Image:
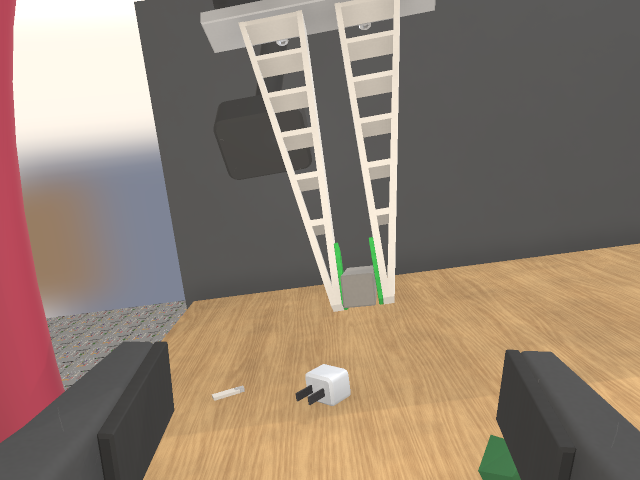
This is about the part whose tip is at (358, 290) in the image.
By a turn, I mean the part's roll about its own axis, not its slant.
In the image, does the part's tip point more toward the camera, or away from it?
Toward
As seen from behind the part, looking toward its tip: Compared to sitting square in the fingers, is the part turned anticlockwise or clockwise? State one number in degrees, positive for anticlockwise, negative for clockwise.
3
